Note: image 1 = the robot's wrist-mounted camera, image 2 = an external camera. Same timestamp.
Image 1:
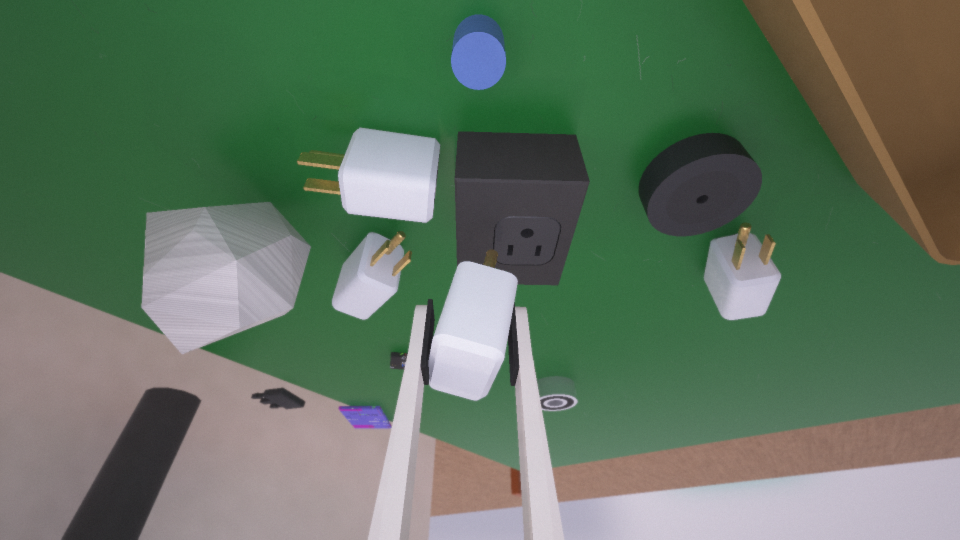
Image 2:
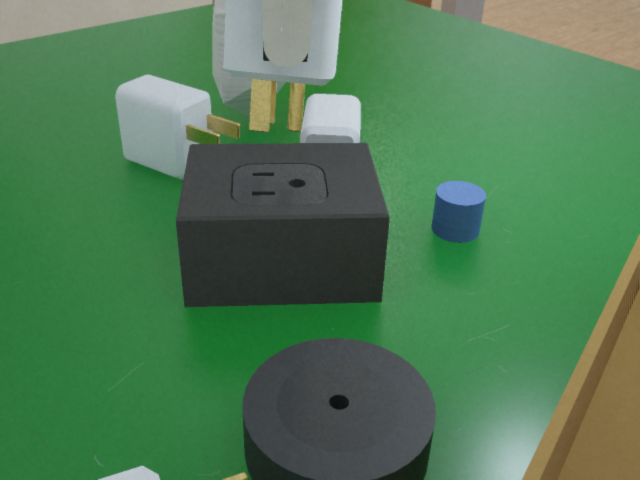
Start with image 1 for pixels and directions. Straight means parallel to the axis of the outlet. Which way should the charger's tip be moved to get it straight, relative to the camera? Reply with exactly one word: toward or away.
toward
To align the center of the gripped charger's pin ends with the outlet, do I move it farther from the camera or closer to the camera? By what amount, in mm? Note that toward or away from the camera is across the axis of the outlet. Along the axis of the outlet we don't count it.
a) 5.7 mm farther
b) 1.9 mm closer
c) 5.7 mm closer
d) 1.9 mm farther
d
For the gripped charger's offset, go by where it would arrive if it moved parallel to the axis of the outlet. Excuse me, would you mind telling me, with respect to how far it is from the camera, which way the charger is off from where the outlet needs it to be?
Too near the camera
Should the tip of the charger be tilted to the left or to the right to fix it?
The tip should be tilted to the left.
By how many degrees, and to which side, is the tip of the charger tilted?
11° to the right
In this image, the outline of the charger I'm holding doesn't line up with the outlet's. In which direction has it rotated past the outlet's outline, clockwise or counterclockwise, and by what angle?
Clockwise, 9°.
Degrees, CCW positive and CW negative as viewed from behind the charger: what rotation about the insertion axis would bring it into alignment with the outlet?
9°
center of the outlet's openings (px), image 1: [525, 242]
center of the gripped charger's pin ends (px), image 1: [489, 262]
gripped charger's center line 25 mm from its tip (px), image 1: [477, 307]
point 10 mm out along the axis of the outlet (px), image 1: [527, 259]
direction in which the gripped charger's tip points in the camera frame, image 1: [0.20, -0.70, 0.69]
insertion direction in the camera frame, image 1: [0.00, -0.77, 0.64]
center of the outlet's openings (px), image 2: [279, 183]
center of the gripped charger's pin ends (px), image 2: [277, 128]
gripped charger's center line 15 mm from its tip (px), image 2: [280, 83]
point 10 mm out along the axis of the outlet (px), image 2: [278, 155]
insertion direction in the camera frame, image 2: [-0.03, 0.83, 0.55]
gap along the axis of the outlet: 12.0 mm
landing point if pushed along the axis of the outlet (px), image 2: [277, 160]
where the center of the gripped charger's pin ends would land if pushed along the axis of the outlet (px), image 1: [489, 242]
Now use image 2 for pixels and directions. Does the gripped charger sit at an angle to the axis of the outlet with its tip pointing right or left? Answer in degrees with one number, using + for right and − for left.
-4
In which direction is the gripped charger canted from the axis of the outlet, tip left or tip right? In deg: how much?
4° left
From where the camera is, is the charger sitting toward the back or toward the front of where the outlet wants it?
back
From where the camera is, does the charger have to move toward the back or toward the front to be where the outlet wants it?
front
